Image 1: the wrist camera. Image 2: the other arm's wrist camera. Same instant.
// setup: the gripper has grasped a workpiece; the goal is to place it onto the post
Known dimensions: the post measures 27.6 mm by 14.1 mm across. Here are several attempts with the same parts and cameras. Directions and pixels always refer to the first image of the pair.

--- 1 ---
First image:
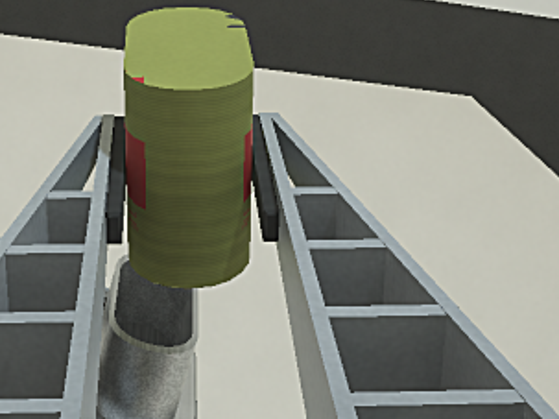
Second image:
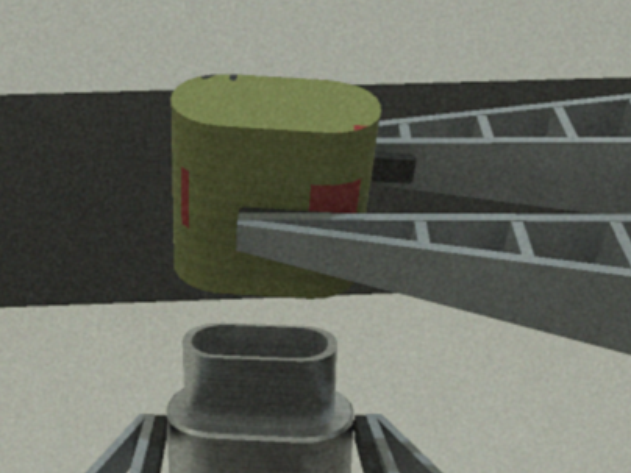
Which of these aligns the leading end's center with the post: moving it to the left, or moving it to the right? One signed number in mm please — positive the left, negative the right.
1.9

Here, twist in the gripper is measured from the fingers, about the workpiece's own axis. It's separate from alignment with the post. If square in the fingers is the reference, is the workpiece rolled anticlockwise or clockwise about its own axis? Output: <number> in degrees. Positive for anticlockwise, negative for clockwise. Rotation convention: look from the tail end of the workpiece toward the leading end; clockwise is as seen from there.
0.0

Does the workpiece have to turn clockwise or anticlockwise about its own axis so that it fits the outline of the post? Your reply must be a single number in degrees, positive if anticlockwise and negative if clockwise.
-2.4
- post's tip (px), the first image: (155, 299)
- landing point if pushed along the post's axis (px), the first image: (166, 304)
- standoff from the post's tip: 13.8 mm

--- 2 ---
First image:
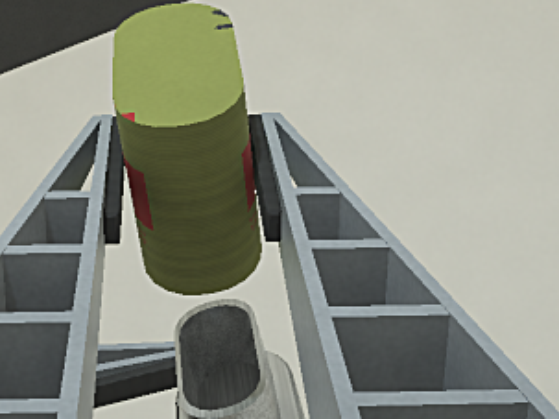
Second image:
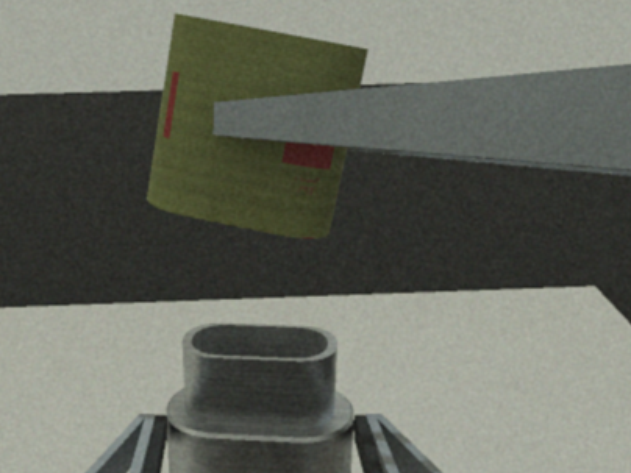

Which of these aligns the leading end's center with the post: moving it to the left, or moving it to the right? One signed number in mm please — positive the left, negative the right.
3.3

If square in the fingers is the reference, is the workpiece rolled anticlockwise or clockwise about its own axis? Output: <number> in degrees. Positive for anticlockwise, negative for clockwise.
1.9

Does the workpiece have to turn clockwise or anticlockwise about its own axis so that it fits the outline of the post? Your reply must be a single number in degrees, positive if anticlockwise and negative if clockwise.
1.6
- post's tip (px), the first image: (218, 354)
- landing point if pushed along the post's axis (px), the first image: (233, 333)
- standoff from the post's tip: 22.3 mm

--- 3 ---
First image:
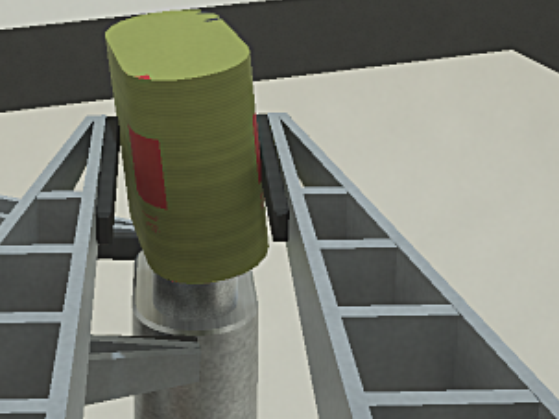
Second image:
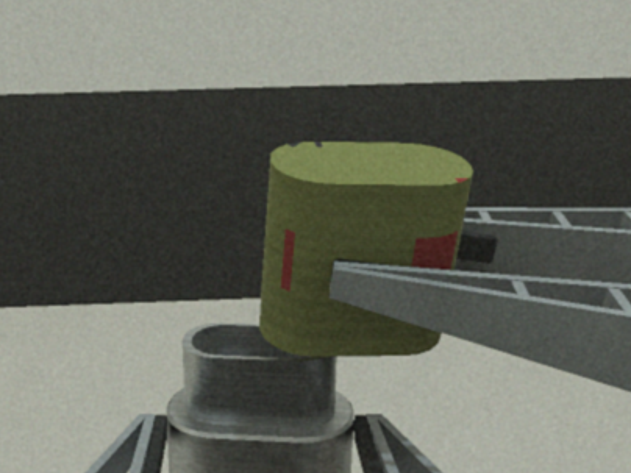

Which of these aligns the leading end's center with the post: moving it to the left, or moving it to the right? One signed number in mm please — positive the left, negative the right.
0.5

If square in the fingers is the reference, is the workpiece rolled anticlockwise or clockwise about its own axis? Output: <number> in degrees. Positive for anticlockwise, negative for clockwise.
11.6

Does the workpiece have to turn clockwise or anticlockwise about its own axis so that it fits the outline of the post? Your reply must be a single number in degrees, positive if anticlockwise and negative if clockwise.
-11.4
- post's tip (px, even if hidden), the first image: (193, 206)
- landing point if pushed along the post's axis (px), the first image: (196, 248)
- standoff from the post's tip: 3.2 mm

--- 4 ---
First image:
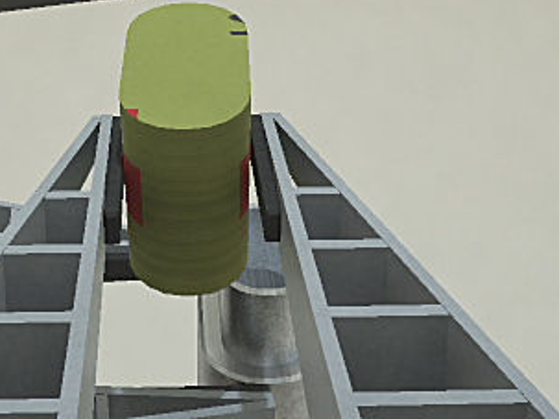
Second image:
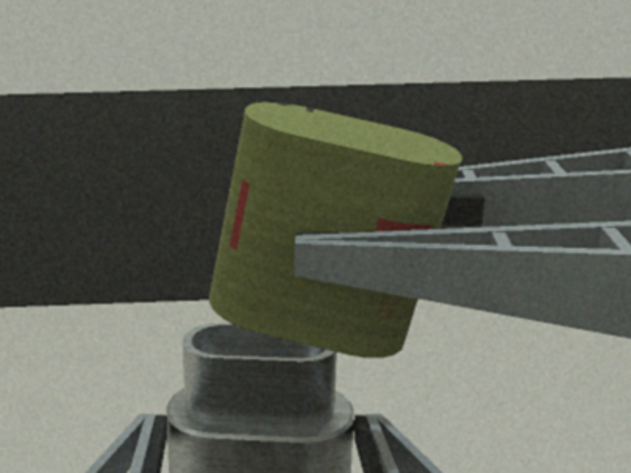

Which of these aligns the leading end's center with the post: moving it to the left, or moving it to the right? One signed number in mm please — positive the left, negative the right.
-11.7

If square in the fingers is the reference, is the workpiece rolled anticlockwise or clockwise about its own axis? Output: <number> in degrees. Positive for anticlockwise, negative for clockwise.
-2.8

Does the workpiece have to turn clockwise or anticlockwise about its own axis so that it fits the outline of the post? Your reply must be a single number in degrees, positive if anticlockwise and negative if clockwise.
2.9
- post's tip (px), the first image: (260, 245)
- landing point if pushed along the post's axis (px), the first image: (189, 277)
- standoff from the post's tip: 10.4 mm
